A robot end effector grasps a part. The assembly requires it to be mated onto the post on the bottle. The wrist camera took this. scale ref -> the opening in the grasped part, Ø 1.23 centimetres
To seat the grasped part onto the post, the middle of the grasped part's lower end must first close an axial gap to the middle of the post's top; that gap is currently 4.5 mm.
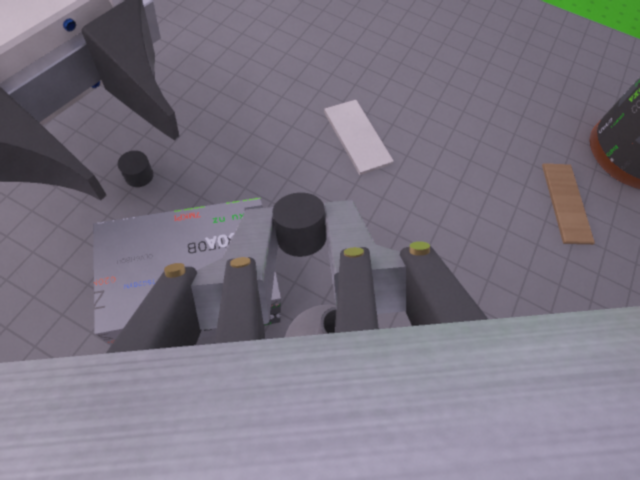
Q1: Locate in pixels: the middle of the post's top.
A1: (337, 323)
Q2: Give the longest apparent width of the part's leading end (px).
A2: 49 px
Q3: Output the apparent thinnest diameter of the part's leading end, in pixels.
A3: 35 px
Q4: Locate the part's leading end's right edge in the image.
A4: (326, 240)
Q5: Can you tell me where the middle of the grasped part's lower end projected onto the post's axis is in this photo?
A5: (339, 319)
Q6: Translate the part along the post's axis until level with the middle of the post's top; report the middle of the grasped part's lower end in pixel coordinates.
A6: (301, 244)
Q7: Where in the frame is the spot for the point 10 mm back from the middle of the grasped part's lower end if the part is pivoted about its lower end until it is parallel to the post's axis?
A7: (303, 223)
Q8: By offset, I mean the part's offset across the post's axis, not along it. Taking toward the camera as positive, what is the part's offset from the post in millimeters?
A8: -23.7 mm
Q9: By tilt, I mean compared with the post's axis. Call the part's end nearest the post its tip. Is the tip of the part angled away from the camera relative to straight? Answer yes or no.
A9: no
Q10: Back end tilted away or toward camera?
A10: away
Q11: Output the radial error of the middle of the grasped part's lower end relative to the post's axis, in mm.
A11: 28.8 mm
